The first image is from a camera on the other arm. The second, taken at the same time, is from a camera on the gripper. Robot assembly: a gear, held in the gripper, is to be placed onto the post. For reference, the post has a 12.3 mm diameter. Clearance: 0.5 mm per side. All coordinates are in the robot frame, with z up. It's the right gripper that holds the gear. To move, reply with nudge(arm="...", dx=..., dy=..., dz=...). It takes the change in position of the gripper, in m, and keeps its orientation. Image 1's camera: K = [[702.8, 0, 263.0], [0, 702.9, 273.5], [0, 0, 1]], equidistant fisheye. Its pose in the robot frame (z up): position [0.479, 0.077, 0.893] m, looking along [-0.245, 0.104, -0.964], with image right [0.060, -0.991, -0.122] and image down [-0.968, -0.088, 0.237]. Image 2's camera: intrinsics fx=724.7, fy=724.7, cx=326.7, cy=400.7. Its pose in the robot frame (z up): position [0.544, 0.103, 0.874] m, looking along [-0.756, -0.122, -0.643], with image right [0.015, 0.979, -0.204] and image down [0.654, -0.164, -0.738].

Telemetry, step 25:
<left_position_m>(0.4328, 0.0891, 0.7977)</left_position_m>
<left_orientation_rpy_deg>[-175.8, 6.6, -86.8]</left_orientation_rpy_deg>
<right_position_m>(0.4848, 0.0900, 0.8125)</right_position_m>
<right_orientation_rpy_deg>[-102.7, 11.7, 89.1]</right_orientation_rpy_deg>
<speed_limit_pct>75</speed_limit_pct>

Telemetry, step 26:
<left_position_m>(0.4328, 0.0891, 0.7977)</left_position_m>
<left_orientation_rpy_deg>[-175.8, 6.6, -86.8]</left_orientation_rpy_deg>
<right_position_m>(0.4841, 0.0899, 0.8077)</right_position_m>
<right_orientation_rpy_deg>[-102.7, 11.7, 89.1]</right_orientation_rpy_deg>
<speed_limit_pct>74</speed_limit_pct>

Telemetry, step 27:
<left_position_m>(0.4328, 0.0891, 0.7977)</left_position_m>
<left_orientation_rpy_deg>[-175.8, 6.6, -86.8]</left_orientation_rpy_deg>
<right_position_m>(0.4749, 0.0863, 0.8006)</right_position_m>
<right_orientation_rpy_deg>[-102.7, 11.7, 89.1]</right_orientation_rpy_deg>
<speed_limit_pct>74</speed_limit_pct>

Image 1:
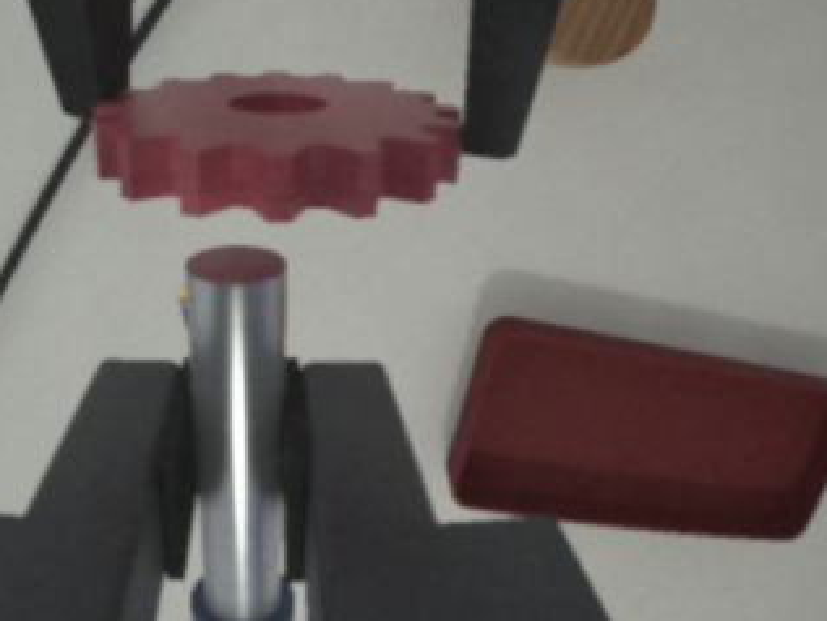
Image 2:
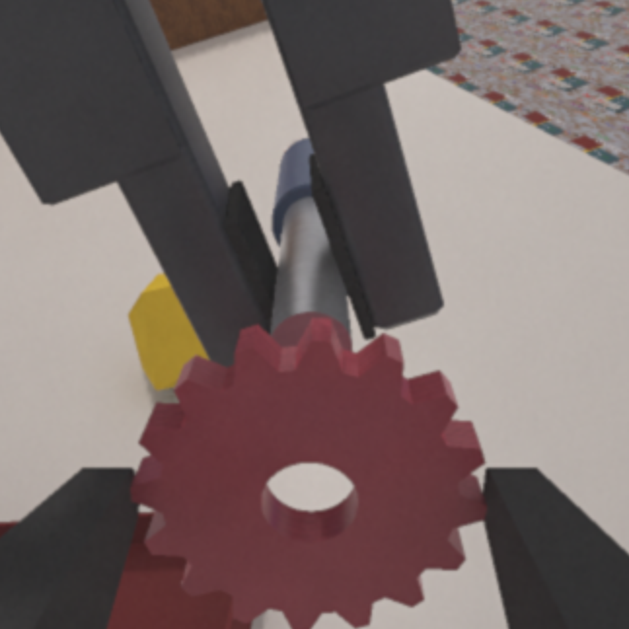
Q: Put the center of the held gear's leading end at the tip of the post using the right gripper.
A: nudge(arm="right", dx=-0.0123, dy=0.0028, dz=0.0128)
